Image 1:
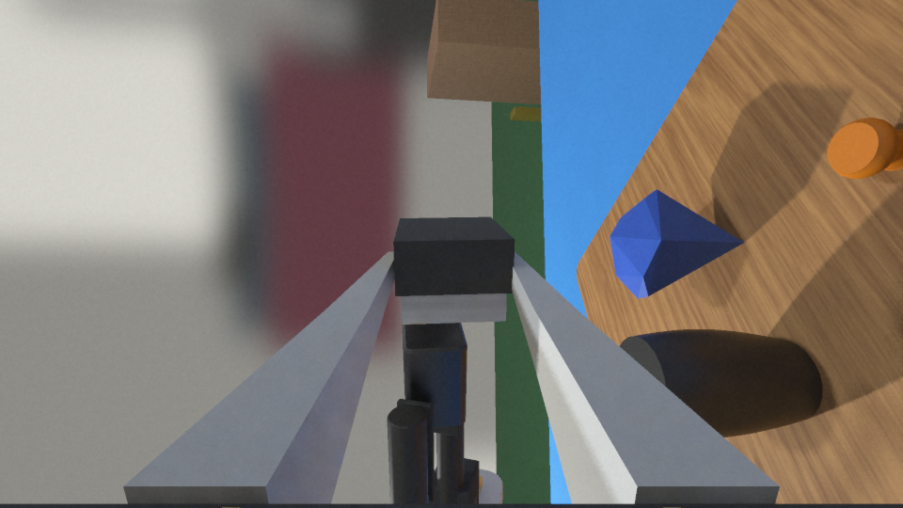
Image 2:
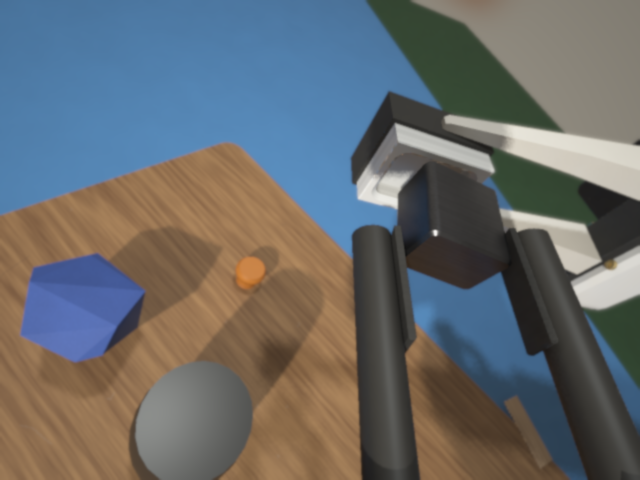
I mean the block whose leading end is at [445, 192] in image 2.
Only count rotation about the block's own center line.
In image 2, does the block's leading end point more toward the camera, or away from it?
away

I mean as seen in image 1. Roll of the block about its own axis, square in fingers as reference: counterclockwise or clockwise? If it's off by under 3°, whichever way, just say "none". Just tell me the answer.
counterclockwise
